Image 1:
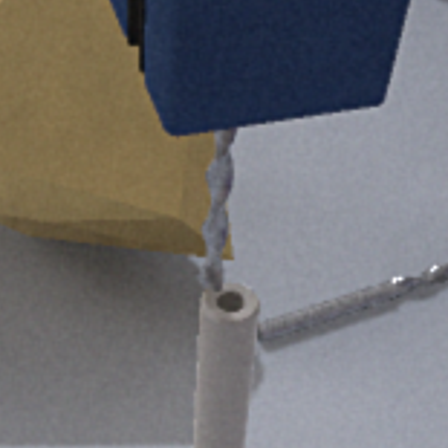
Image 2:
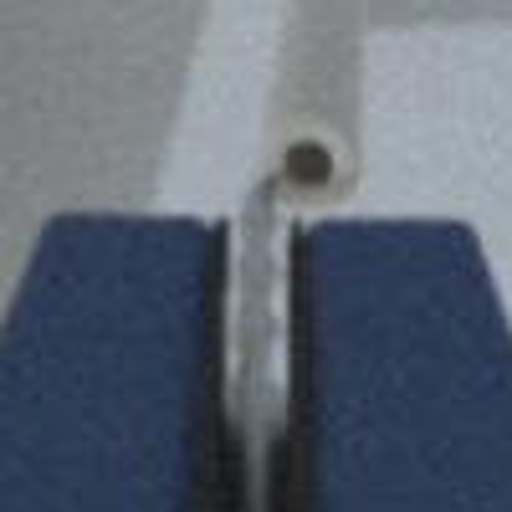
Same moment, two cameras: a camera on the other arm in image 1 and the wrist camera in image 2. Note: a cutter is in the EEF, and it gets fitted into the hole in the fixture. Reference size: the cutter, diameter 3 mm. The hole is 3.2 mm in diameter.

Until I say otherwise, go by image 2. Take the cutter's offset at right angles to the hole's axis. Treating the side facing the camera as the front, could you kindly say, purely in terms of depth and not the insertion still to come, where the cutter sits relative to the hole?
Behind it
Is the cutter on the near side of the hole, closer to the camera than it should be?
No
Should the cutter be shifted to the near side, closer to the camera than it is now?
Yes
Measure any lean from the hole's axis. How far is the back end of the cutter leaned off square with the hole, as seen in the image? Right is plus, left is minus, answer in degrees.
3°
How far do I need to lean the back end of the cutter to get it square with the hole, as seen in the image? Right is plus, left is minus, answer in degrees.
-3°
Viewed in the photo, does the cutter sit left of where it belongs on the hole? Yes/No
Yes
